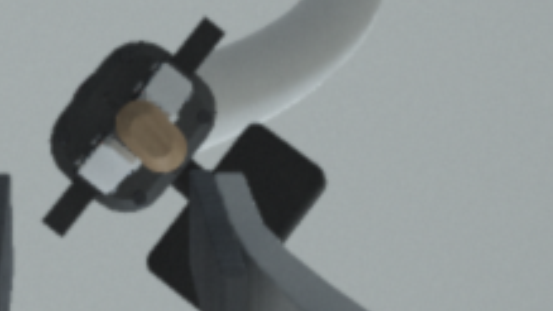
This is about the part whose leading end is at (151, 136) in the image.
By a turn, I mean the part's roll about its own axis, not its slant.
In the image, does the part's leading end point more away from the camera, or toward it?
Toward

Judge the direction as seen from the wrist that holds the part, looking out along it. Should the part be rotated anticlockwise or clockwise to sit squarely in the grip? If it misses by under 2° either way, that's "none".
Clockwise

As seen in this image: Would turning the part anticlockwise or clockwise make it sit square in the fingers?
Anticlockwise

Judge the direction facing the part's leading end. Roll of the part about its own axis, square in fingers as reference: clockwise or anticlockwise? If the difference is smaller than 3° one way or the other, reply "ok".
Clockwise

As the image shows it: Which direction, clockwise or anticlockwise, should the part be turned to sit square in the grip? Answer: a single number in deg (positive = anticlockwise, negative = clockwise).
8.5
